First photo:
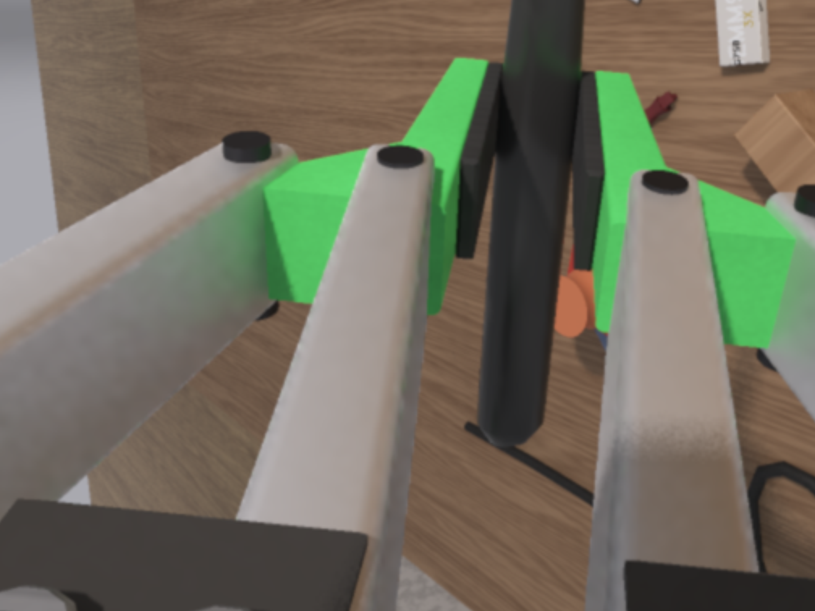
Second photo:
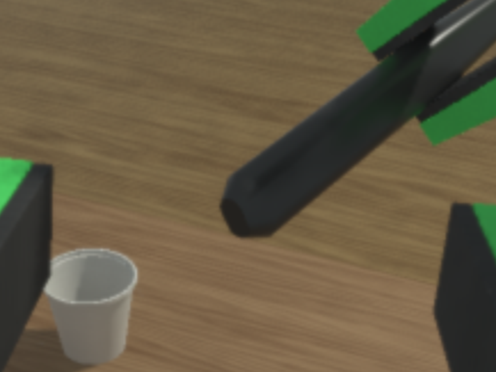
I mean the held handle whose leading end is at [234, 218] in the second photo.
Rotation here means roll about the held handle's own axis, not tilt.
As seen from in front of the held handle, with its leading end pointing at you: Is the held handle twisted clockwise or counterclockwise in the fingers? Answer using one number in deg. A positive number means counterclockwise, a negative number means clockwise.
-17

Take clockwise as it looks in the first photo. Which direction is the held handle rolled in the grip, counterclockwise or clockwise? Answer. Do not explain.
Counterclockwise

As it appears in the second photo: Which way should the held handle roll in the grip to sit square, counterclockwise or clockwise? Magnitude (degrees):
Counterclockwise, 17°
